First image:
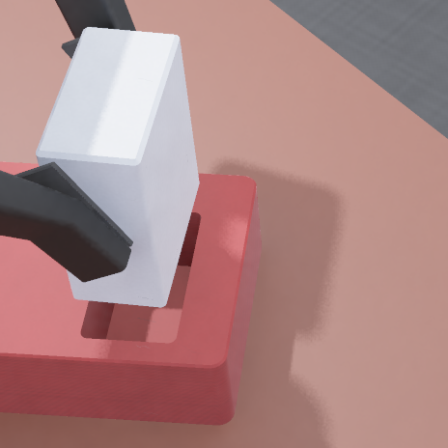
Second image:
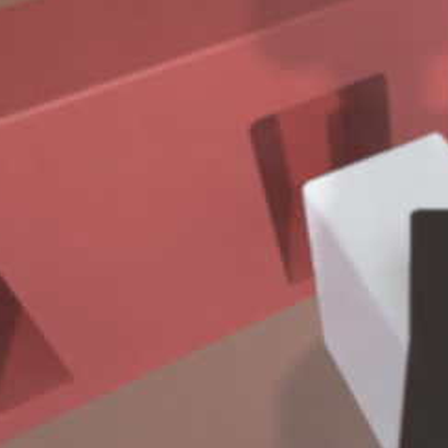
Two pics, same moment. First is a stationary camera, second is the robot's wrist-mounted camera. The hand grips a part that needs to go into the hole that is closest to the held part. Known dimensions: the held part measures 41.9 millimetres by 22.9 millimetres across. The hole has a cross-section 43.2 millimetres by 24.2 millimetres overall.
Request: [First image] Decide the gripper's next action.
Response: Roll the part 3° counterclockwise, as seen from its tail end. Move the part 0.6 mm left and 0.8 mm to the far side. Then slide it straight in.
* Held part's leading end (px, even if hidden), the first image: (139, 239)
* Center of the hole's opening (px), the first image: (143, 272)
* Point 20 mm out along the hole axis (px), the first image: (133, 223)
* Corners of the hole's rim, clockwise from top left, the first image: (113, 207), (202, 212), (175, 343), (78, 337)
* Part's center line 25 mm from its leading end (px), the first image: (126, 172)
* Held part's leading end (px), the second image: (375, 243)
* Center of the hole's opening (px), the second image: (333, 188)
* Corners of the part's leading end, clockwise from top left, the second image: (306, 182), (432, 134), (427, 289), (327, 336)
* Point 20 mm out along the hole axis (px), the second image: (386, 267)
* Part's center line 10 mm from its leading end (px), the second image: (405, 286)
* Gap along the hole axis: 14.4 mm
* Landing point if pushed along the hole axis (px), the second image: (338, 188)
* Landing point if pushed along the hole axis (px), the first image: (146, 274)
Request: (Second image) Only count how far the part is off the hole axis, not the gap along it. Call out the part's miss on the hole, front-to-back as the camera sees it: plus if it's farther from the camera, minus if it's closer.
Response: +0.8 mm
